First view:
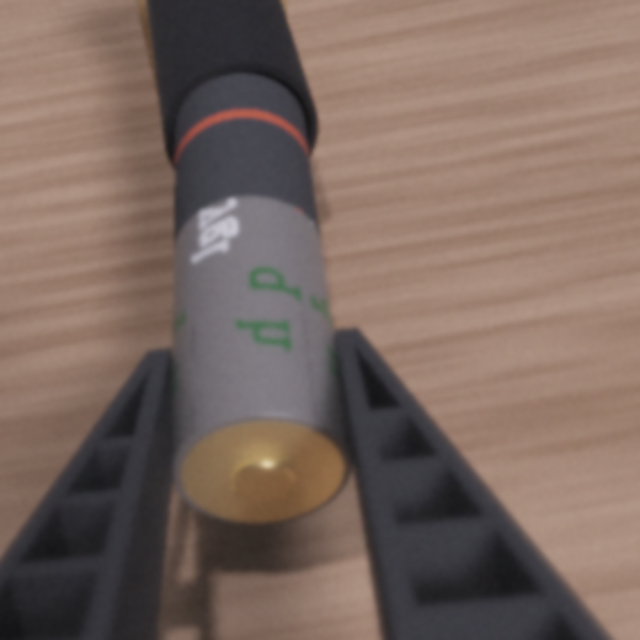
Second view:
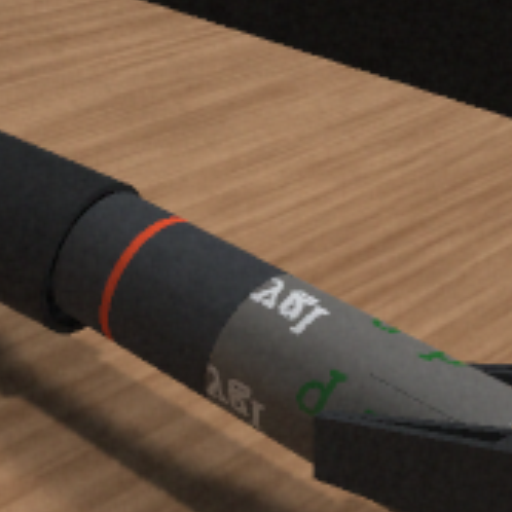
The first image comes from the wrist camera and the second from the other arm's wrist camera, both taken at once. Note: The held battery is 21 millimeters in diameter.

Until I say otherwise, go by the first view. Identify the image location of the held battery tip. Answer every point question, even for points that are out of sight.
(240, 130)
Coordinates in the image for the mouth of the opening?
(241, 134)
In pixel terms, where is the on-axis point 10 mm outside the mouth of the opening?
(249, 169)
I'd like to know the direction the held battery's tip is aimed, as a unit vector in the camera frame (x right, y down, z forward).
[-0.04, -0.74, 0.67]
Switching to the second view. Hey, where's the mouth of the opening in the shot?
(93, 260)
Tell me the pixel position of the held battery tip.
(99, 254)
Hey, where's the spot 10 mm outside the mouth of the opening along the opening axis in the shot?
(143, 284)
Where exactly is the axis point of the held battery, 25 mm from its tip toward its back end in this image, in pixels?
(221, 323)
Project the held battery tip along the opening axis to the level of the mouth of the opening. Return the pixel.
(94, 252)
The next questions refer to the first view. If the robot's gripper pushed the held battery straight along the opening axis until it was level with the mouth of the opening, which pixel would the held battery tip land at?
(239, 127)
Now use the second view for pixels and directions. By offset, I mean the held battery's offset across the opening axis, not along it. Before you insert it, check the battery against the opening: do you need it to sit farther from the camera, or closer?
Farther
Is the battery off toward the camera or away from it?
toward
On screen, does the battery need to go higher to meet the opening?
No
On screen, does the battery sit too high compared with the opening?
Yes
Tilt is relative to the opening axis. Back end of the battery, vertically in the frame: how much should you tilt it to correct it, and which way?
3°, up
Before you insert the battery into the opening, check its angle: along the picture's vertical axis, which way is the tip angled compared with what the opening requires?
Up
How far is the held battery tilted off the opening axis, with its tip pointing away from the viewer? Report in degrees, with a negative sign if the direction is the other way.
4
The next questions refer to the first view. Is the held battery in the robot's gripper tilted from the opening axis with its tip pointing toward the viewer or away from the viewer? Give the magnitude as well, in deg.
toward, 1 deg
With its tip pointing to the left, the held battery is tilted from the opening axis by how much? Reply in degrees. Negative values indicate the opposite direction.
-5
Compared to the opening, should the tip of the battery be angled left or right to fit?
Left.
